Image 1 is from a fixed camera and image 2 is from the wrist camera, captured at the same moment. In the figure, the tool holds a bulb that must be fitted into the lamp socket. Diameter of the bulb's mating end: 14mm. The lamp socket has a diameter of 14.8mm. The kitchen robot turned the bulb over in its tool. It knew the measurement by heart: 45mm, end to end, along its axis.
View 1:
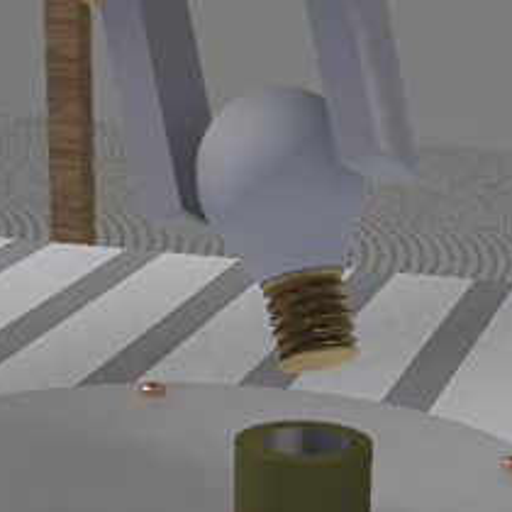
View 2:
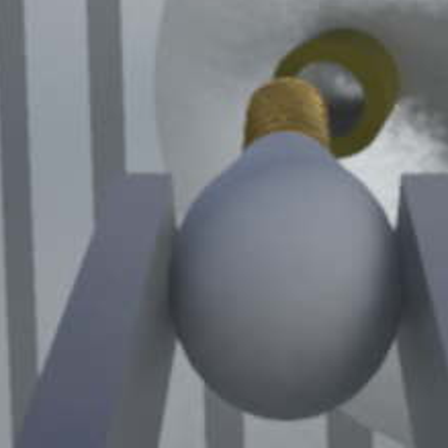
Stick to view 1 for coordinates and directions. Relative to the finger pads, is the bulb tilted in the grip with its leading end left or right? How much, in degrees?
0°
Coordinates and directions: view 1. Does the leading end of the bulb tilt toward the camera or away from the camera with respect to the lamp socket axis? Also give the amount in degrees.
Toward, 26°
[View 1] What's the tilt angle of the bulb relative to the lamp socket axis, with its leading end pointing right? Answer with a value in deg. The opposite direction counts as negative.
13
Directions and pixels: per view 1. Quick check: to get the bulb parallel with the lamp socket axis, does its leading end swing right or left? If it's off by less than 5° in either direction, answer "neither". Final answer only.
Left
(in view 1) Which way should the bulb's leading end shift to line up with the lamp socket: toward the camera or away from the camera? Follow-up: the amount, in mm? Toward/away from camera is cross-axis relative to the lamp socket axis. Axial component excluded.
Away, 2.6 mm
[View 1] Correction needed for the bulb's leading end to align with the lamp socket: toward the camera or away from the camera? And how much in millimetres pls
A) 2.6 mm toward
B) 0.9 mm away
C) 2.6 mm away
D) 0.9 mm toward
C
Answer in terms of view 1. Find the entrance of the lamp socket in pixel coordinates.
x=303, y=441
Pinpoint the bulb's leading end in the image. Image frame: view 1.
x=319, y=362
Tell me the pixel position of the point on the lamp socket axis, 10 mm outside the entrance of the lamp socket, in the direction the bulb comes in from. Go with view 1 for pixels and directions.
x=305, y=382
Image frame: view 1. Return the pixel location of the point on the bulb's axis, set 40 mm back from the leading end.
x=270, y=121
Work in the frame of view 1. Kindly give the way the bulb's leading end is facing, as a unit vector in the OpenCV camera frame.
[0.20, 0.98, 0.01]
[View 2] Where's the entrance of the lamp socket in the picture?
x=326, y=100
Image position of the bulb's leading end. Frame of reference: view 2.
x=286, y=109
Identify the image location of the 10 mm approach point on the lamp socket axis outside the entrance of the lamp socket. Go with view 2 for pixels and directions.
x=309, y=115
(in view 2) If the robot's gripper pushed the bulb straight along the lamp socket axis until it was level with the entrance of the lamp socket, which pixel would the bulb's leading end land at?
x=311, y=88
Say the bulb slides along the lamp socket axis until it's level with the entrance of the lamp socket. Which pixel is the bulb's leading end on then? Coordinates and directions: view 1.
x=317, y=446
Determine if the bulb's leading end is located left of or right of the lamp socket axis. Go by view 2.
Left
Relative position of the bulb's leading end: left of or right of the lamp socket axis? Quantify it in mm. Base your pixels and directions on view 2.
Left, 2.9 mm
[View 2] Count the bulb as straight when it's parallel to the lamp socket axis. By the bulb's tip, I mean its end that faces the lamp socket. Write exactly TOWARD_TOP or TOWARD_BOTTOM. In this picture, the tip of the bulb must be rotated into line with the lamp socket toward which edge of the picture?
TOWARD_BOTTOM
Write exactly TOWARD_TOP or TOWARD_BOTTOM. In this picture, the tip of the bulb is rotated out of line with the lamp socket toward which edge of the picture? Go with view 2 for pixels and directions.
TOWARD_TOP
